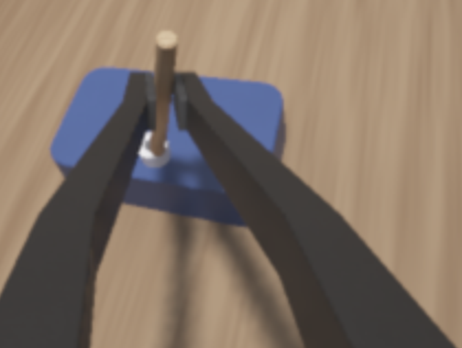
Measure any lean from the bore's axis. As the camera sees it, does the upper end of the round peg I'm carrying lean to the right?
Yes

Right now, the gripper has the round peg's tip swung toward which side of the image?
Left

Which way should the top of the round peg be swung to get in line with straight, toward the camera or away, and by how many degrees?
Away from the camera, 13.5°

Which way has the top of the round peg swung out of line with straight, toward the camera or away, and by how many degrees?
Toward the camera, 13.5°

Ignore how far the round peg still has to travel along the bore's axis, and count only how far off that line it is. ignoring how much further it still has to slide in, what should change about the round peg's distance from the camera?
make it farther

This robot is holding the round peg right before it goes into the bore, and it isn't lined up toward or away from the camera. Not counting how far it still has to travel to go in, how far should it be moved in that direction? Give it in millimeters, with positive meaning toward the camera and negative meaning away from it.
-4.5 mm

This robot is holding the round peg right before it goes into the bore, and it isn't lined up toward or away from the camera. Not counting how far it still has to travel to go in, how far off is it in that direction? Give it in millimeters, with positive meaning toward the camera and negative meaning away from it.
+4.5 mm
